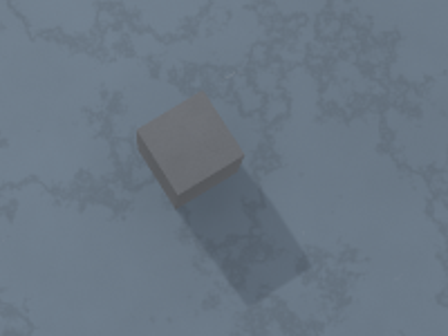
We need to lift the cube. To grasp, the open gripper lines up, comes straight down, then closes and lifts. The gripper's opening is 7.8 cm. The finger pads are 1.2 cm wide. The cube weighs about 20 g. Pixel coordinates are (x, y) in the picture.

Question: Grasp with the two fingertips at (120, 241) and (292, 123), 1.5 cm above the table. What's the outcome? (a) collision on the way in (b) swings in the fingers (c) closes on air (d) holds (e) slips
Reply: d
